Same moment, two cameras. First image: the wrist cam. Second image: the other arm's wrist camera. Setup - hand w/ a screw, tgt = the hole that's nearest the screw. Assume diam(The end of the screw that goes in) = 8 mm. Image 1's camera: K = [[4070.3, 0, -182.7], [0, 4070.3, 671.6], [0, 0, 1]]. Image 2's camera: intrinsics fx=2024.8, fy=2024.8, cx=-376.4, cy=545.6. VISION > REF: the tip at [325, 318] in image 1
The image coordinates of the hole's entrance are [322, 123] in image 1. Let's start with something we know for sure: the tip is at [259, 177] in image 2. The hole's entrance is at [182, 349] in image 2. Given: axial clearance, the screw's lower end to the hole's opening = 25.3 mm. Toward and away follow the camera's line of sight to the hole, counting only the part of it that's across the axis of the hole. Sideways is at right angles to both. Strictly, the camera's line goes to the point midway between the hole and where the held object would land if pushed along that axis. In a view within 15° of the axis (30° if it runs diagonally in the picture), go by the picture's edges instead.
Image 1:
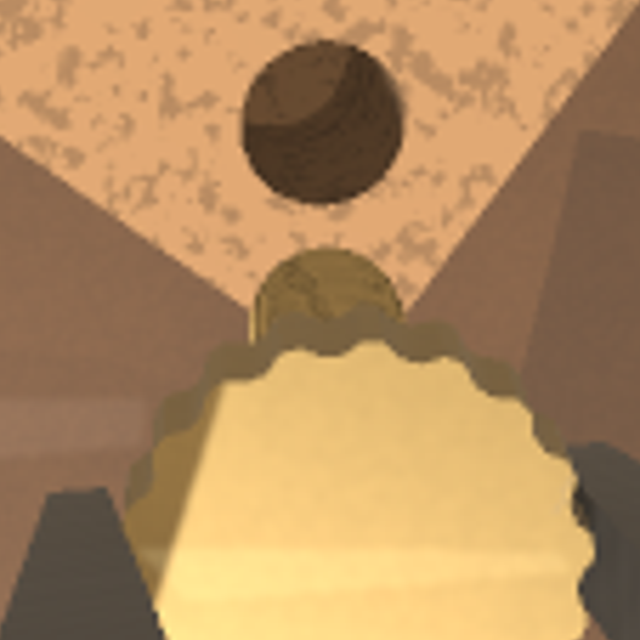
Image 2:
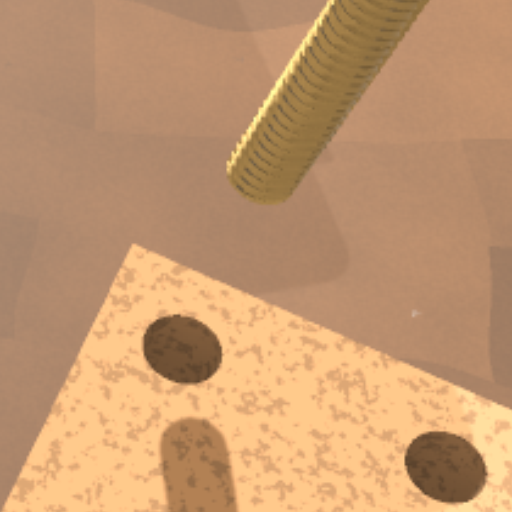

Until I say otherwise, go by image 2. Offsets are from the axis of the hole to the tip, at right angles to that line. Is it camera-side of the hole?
No.
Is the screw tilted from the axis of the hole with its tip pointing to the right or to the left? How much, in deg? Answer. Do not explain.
4 degrees left
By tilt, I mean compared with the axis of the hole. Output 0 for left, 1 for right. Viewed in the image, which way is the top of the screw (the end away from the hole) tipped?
1
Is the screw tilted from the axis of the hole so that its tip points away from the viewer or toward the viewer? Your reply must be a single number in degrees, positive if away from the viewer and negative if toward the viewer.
-4
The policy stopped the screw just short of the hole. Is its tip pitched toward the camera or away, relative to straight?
Its tip is pitched toward the camera.
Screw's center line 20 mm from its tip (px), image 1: [336, 411]
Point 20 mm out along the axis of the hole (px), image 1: [365, 186]
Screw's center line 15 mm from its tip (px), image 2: [320, 86]
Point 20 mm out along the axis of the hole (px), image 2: [236, 253]
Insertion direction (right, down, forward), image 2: [-0.05, 0.43, 0.90]
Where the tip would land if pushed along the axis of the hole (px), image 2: [189, 304]
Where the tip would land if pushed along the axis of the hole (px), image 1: [276, 227]
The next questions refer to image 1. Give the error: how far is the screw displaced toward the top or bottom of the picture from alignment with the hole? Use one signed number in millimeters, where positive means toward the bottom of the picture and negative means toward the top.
+6.0 mm
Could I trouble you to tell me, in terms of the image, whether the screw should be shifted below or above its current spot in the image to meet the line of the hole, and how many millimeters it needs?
Above, 6.0 mm
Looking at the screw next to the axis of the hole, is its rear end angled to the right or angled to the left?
Left
